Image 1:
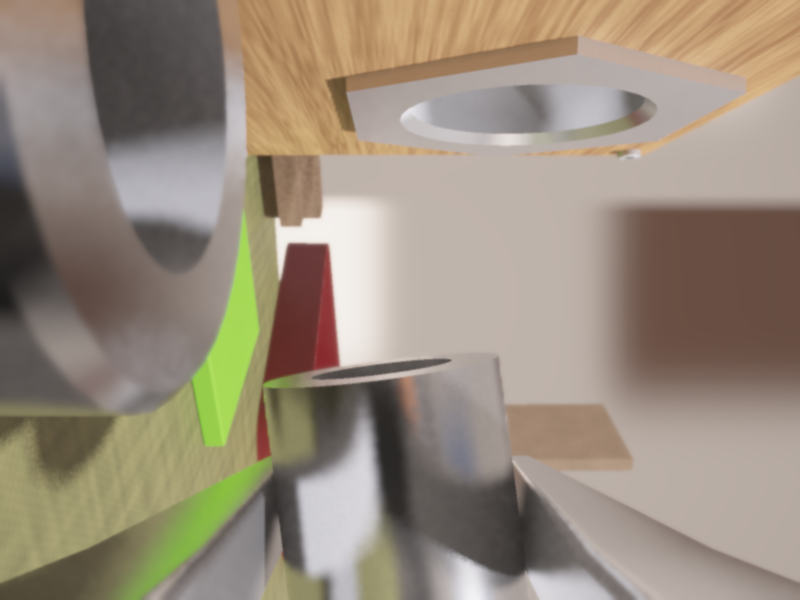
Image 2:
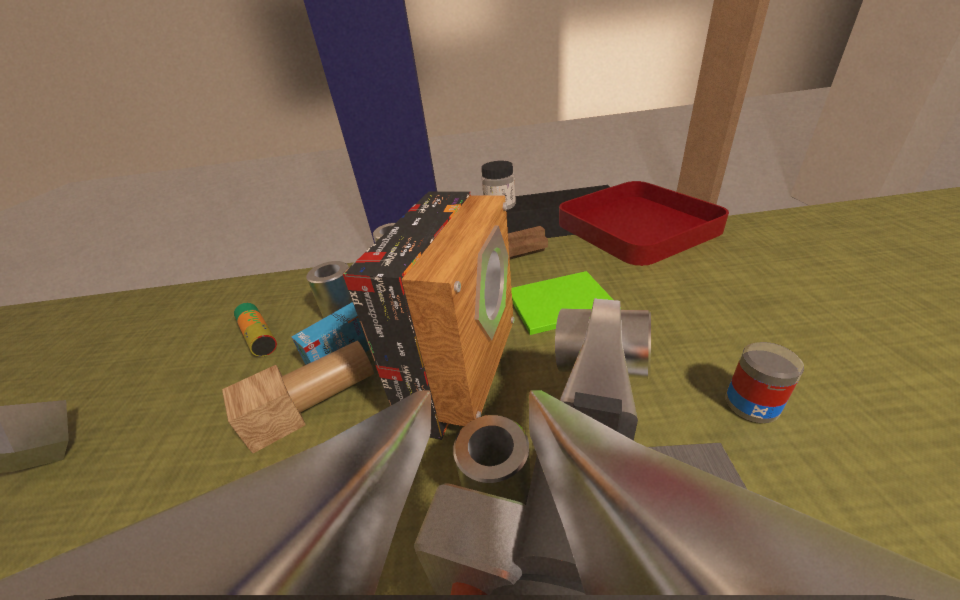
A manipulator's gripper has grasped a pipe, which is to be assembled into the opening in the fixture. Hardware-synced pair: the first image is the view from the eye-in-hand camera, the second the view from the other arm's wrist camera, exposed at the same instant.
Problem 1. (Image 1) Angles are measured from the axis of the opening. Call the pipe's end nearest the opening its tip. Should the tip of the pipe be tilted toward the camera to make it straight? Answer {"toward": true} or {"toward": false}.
{"toward": true}
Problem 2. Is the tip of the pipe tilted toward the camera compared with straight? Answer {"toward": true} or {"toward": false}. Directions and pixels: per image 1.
{"toward": false}
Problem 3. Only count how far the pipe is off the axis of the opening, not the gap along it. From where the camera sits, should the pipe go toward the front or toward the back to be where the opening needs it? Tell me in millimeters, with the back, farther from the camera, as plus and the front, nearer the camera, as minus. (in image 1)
+18.3 mm
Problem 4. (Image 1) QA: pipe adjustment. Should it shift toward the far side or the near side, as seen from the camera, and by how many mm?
Far side, 18.3 mm
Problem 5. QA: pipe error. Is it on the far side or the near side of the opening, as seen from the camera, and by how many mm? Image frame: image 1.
Near side, 18.3 mm
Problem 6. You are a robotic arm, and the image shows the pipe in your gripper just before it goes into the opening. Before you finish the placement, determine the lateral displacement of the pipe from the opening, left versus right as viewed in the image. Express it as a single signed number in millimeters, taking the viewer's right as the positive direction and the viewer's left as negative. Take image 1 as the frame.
-24.4 mm
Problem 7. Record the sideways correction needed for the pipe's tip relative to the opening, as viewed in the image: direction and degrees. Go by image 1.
Right, 7°
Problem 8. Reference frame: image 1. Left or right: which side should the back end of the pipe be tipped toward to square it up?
Left
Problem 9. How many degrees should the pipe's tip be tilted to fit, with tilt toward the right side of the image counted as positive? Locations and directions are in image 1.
7°
